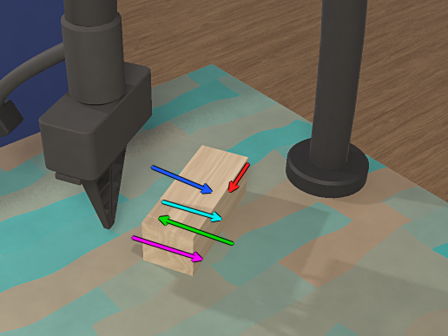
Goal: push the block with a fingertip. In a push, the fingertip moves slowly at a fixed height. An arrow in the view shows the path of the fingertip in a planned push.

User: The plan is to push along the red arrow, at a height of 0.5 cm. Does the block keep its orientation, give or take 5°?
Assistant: Yes
